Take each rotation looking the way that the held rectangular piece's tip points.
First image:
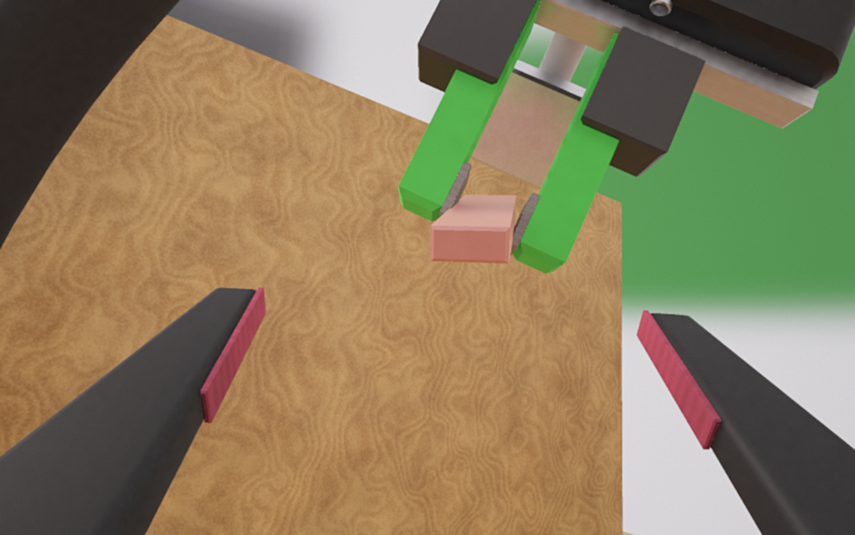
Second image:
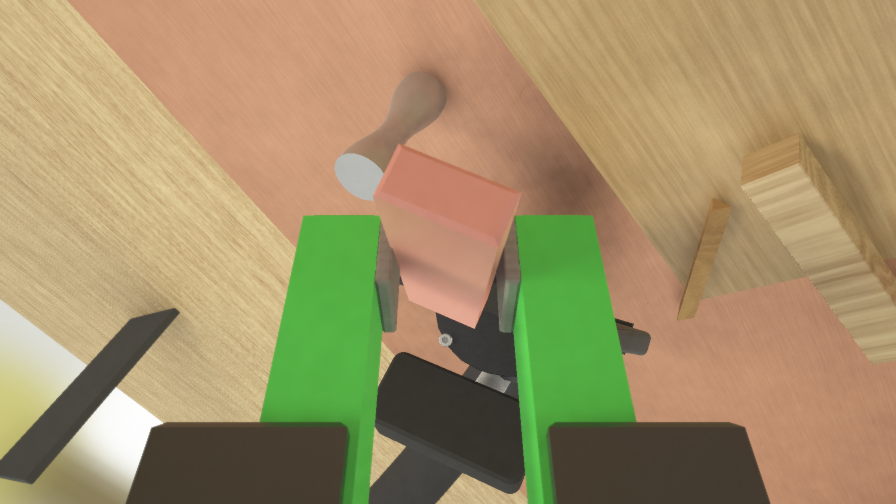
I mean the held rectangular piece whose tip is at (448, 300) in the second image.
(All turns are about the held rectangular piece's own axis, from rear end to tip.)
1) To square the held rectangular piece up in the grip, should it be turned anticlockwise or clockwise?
anticlockwise
